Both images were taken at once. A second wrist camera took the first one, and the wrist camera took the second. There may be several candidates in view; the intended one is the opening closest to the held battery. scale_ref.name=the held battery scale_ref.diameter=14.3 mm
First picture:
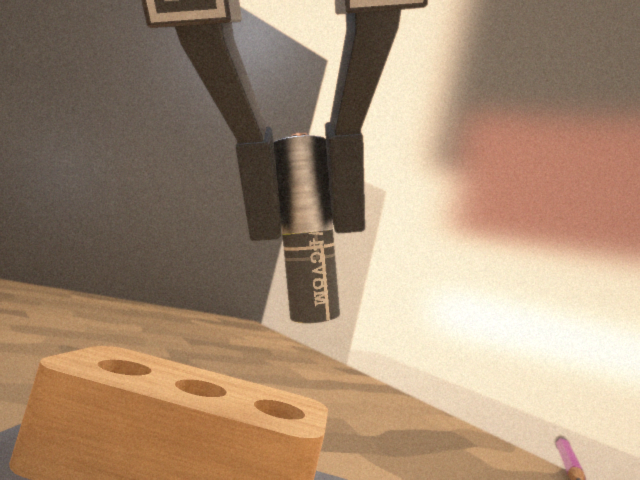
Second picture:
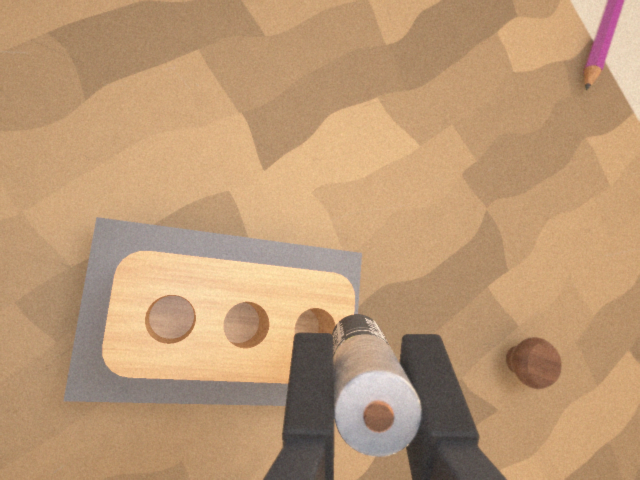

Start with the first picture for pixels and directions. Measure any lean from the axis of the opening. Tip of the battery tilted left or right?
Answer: Right
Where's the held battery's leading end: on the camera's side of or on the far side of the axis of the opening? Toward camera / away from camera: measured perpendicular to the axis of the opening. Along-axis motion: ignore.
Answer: camera's side
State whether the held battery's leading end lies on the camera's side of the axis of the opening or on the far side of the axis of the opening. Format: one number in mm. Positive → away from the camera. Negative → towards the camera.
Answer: -0.9
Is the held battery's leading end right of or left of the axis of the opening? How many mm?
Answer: right, 3.6 mm
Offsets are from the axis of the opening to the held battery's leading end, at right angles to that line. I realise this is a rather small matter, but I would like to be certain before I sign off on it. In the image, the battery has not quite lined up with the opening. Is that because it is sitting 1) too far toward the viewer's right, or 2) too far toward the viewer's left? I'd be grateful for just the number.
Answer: 1
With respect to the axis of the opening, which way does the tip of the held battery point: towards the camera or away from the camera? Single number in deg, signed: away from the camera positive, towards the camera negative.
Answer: +10
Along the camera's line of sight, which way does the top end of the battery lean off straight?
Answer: Toward the camera
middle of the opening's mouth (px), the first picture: [279, 409]
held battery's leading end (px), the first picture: [315, 317]
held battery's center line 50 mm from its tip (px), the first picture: [299, 139]
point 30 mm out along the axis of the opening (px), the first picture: [305, 304]
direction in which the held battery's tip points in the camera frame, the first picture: [0.09, 0.99, 0.07]
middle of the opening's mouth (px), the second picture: [315, 330]
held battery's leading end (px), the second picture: [356, 339]
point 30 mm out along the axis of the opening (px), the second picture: [348, 336]
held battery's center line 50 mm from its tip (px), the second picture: [378, 414]
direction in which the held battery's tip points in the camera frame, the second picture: [0.02, -0.01, 1.00]
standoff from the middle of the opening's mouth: 27.1 mm
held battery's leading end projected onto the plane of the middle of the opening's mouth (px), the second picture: [325, 332]
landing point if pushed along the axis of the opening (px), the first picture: [292, 413]
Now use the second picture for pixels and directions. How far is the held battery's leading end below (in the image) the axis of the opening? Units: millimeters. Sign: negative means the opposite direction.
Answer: +0.2
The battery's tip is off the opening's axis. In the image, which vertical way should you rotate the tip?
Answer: Down
